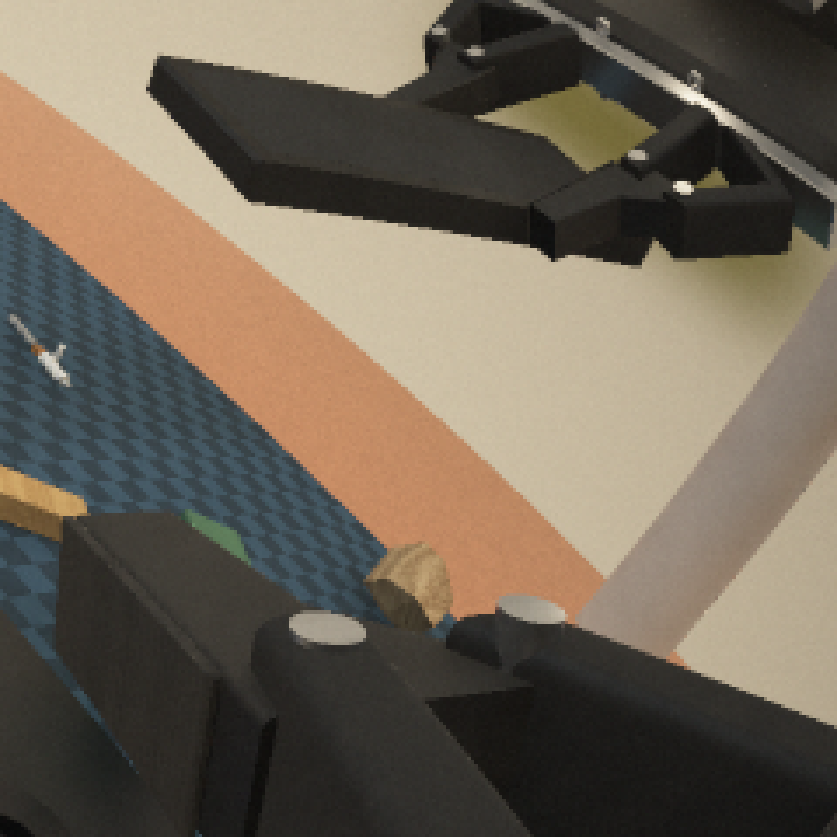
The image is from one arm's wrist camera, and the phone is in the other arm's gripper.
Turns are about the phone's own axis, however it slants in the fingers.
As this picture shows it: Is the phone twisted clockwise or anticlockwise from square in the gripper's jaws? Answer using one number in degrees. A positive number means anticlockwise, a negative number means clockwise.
-5
